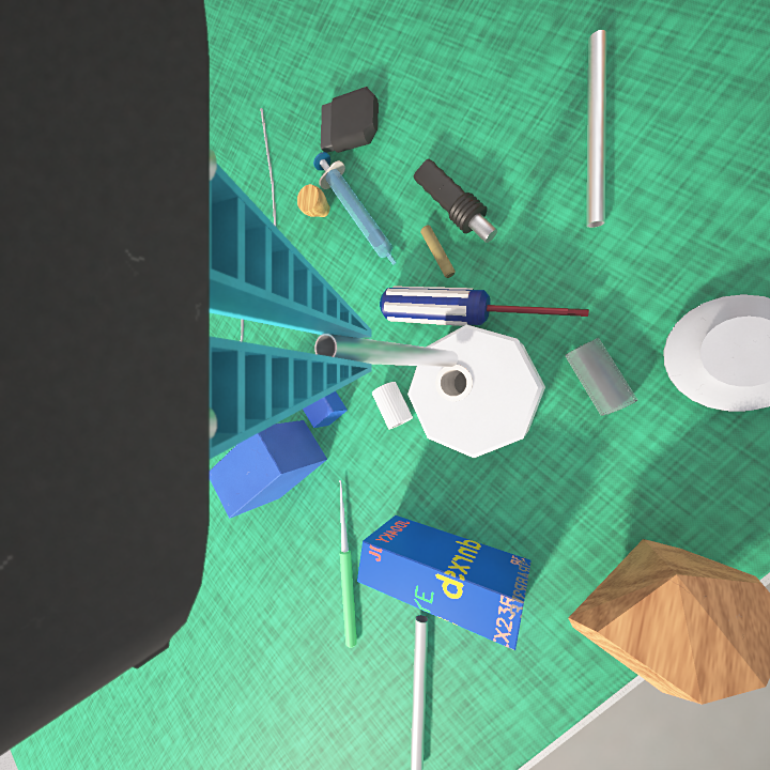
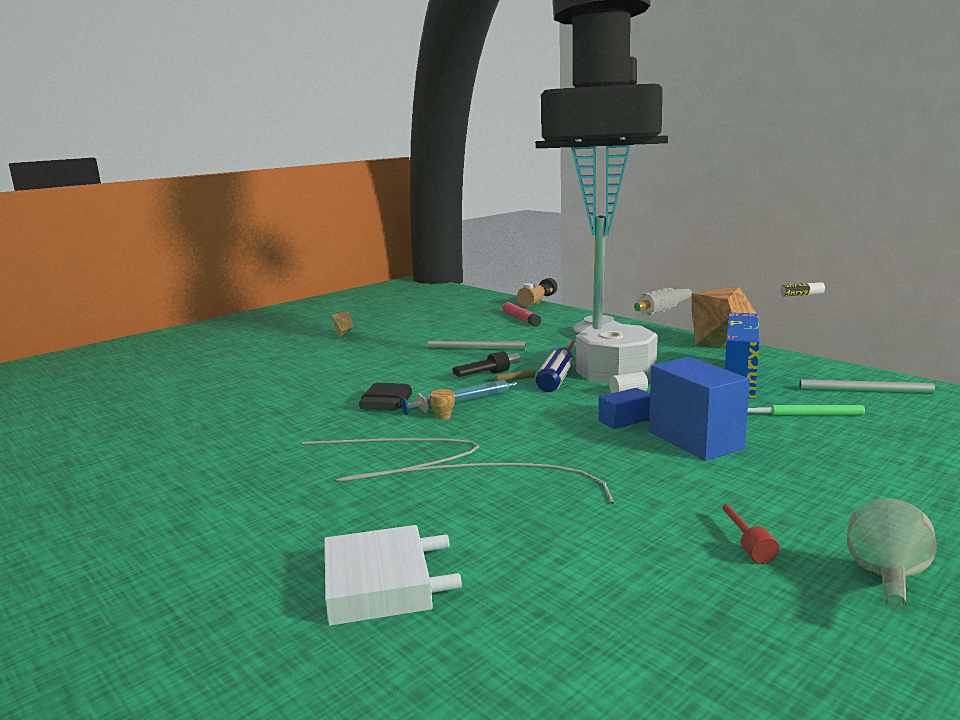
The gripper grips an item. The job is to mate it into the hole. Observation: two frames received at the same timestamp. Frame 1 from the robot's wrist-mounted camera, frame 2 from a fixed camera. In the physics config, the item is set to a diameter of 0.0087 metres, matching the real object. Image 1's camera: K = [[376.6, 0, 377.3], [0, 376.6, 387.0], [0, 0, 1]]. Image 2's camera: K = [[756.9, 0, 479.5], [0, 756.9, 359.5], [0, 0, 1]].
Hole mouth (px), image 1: x=453, y=382
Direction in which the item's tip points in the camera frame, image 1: [0.54, -0.03, 0.84]

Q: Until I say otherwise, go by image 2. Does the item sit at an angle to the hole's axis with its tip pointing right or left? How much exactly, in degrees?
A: 1.3° left
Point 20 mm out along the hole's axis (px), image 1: x=442, y=382
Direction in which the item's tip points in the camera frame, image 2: [0.04, 0.91, 0.42]
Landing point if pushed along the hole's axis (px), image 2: x=597, y=334
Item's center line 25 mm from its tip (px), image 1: x=430, y=357

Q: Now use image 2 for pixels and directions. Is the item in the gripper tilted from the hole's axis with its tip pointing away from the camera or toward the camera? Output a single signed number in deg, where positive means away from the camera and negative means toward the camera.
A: +6.7

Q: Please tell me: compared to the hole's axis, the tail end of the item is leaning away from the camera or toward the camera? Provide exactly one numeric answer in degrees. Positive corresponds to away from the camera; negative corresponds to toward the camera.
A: -6.7
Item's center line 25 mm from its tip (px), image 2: x=598, y=301
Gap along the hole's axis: 6.3 mm
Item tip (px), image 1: x=450, y=358
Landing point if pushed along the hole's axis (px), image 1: x=453, y=359
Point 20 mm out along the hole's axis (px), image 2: x=611, y=312
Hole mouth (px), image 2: x=611, y=334
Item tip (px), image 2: x=597, y=327
